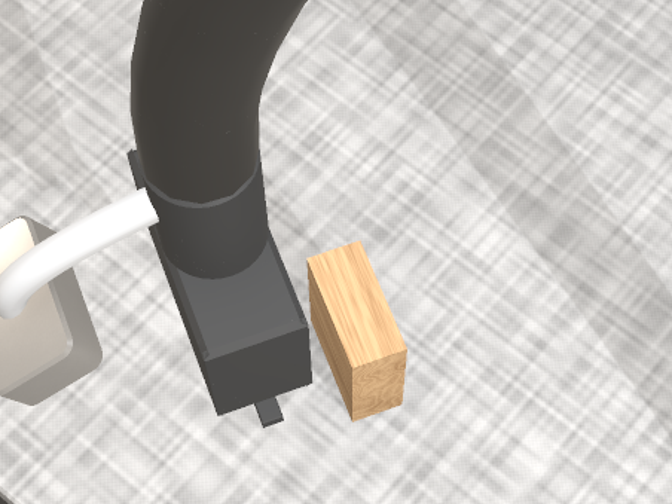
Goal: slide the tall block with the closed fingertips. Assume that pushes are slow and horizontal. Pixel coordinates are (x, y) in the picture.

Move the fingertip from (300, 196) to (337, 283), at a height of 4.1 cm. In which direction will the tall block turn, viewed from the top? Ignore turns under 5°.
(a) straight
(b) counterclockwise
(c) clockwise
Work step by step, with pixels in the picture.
In the picture, it goes mostly down.
The center of mass is at (356, 334). Projected to the push's height, it's at (356, 329).
The push's line passes through the center of mass.
Pushing down, through the center of mass, slides it with almost no turn.
Answer: a
